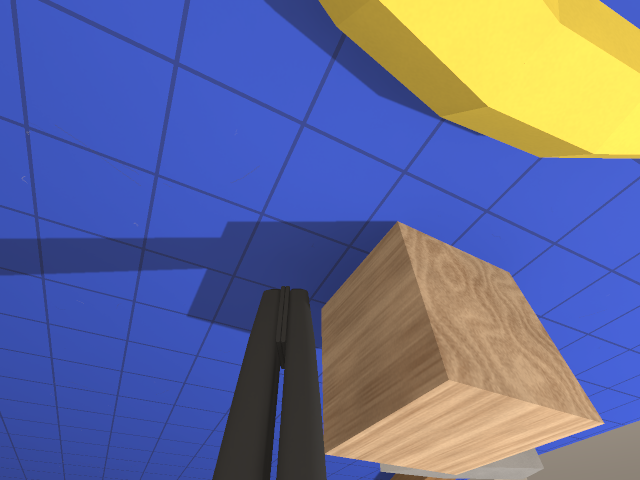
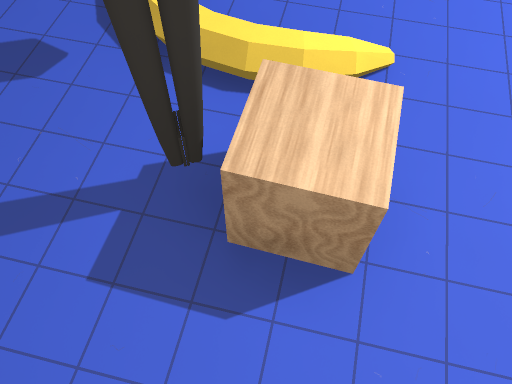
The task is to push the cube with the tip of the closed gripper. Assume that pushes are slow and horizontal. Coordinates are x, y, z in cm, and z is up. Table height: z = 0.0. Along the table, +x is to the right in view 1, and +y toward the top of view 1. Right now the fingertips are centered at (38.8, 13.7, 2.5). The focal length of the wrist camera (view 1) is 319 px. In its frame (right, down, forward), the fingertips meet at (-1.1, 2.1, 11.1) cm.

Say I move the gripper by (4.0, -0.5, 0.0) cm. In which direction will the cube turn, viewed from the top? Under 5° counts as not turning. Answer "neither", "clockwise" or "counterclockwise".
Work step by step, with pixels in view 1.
The push goes from (287, 300) to (400, 309).
In view 1, it goes mostly right.
The center of mass is at (427, 352). Projected to the push's height, it's at (424, 339).
The push's line passes above the center of mass.
Pushing right, above the center of mass, turns it clockwise.
Answer: clockwise

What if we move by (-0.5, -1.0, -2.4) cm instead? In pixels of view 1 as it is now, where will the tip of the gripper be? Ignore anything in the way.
(280, 270)

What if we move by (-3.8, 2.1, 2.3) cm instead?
(121, 325)

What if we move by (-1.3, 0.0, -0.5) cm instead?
(252, 289)

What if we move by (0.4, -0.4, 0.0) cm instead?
(299, 307)
